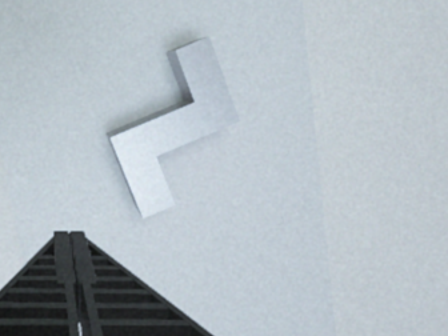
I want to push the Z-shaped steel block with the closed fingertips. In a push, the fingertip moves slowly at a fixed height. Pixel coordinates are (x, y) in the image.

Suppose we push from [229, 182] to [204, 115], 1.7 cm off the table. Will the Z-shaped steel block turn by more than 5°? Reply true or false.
true
